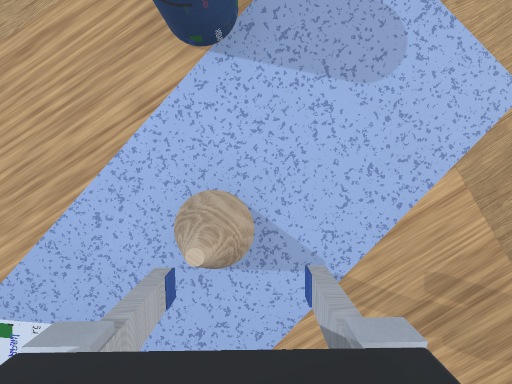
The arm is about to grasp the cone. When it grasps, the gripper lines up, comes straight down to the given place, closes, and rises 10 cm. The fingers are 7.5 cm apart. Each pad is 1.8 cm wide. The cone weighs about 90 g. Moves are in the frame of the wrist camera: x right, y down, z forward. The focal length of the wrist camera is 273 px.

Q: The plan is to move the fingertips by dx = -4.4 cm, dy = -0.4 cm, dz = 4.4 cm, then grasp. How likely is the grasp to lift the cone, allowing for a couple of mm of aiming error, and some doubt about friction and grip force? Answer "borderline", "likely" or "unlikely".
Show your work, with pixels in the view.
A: Open fingertips: (133, 257) and (234, 256)
Their height above the table: 5.9 cm
Way in: clear.
The fingers overlap it by 2.4 cm from their tips.
Width at the pads: 3.0 cm
Once gripped, the pads press on it about 20° from head-on.
Weight: about 90 g
Center of mass: (209, 235), 0.6 cm horizontally from the middle of where it's gripped
The pads can hold that.
Answer: likely
